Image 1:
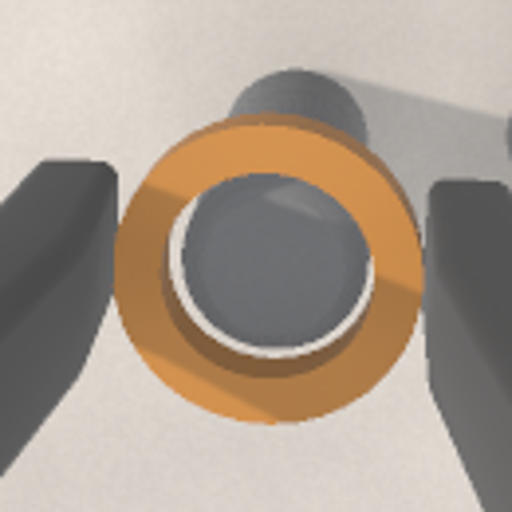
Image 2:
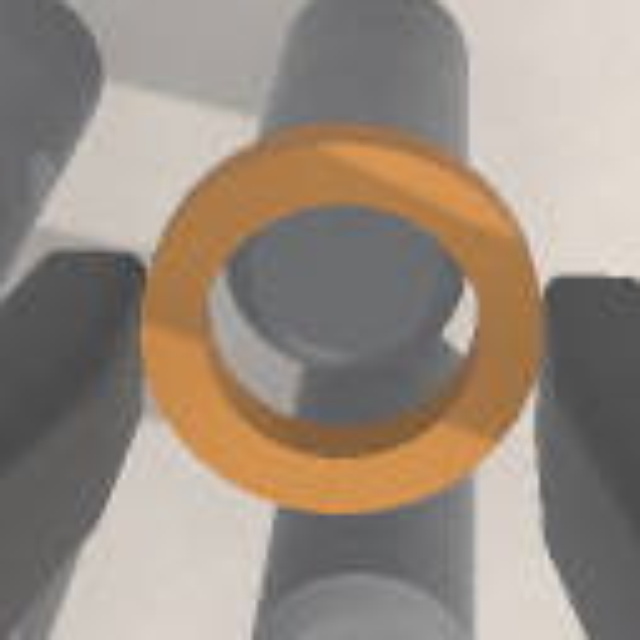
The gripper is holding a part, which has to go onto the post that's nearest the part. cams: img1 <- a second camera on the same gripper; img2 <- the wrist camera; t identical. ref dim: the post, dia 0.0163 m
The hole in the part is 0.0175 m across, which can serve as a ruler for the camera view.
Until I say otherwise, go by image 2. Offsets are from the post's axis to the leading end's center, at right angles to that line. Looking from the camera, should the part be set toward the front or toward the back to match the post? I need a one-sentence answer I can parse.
It should be set toward the front.
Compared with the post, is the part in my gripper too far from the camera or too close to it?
It's too far from the camera.
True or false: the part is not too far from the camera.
False
